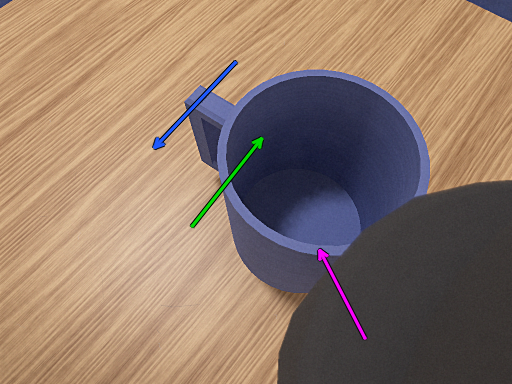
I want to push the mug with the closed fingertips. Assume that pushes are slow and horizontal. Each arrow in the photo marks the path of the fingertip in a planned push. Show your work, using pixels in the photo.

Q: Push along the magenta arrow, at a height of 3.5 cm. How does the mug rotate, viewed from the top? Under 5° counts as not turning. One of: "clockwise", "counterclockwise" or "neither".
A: Center of mass: (296, 196)
Path: (365, 338) to (319, 250)
Looking along the push, its line passes 0.1 cm left of the center of mass.
That leaves almost no lever to turn it.
Answer: neither
